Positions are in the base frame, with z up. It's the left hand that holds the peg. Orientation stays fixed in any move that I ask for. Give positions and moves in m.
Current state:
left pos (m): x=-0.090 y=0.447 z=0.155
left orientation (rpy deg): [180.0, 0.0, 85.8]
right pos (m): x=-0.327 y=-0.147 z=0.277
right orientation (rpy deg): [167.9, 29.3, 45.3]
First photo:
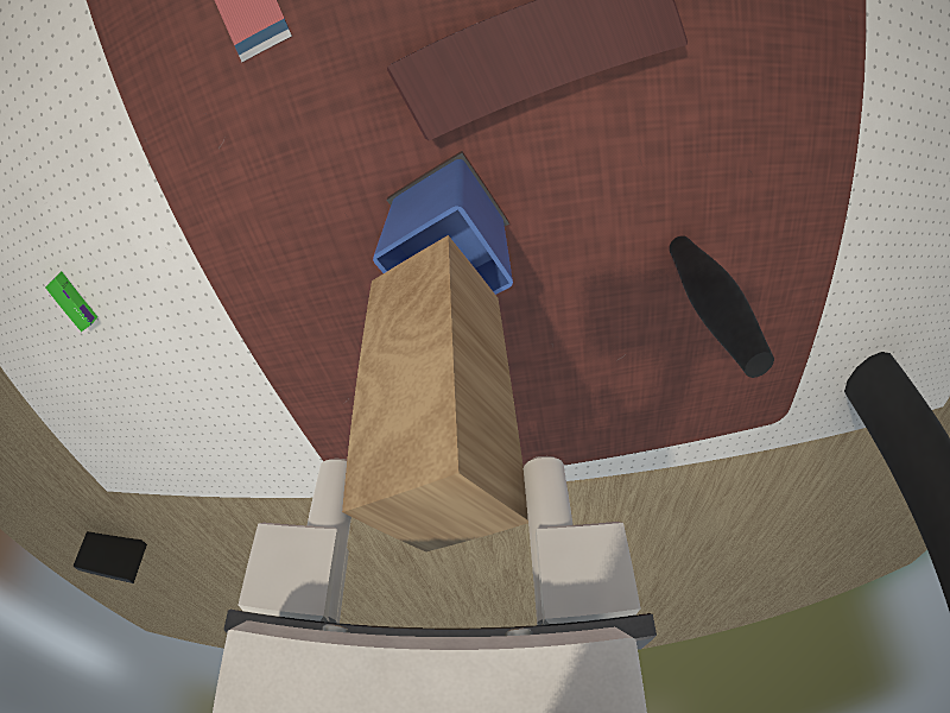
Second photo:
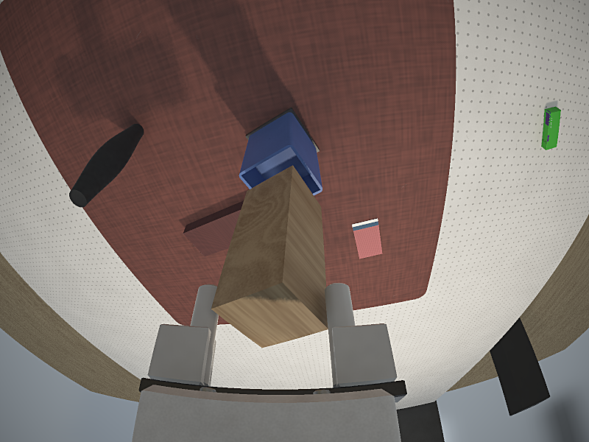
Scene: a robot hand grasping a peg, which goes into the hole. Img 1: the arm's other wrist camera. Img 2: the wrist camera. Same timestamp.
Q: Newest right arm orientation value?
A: [167.9, 29.3, 45.3]
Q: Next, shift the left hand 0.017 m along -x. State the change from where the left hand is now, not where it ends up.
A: x=-0.017 y=0.000 z=0.000
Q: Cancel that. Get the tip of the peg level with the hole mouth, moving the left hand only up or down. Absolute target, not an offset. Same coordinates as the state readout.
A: x=-0.090 y=0.447 z=0.139
